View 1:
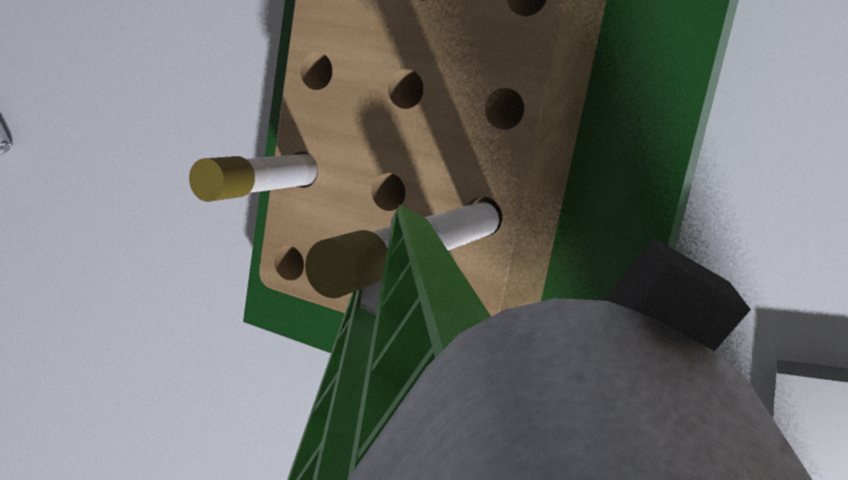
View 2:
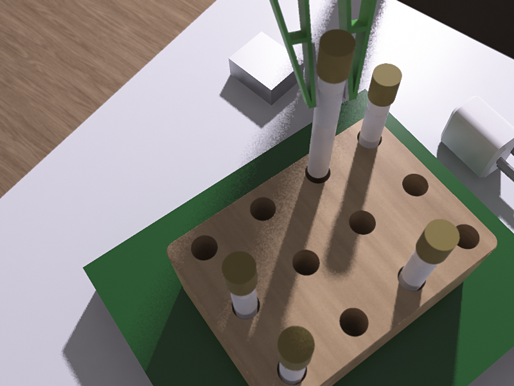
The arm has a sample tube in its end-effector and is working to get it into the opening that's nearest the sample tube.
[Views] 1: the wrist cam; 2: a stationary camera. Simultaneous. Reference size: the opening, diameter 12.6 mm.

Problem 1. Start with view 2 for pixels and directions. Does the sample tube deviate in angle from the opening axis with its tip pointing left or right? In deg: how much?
0 degrees

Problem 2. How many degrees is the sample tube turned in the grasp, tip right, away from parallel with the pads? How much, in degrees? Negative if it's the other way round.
0

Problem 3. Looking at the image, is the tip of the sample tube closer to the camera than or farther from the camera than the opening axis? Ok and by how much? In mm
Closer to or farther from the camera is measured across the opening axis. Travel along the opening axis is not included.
Farther, 0.7 mm

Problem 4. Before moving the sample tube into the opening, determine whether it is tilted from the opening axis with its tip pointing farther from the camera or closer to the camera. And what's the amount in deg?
0 degrees
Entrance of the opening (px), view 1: (483, 216)
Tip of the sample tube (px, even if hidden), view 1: (483, 218)
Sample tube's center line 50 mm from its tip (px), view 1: (413, 241)
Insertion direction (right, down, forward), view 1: [0.42, -0.13, 0.90]
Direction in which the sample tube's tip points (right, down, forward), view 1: [0.43, -0.13, 0.89]
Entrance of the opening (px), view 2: (317, 172)
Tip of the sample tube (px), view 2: (317, 169)
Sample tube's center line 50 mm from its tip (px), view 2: (326, 110)
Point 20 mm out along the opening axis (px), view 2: (320, 151)
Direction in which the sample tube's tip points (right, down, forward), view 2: [0.02, 0.45, 0.89]
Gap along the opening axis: 1.3 mm
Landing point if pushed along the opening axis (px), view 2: (317, 171)
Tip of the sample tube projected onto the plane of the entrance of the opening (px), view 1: (485, 218)

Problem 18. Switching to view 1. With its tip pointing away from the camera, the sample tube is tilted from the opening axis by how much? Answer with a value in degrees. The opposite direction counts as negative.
0
